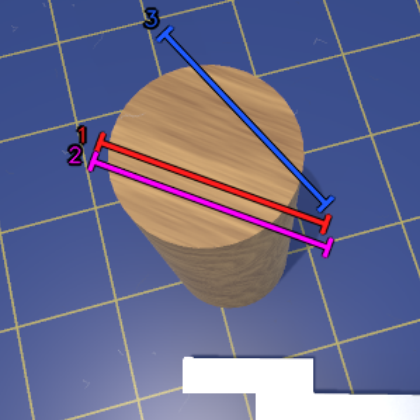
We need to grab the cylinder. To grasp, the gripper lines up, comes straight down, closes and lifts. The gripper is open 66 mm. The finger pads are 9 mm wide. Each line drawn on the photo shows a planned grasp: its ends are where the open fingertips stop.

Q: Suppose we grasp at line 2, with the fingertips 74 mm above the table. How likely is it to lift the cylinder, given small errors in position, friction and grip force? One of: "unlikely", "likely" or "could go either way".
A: likely
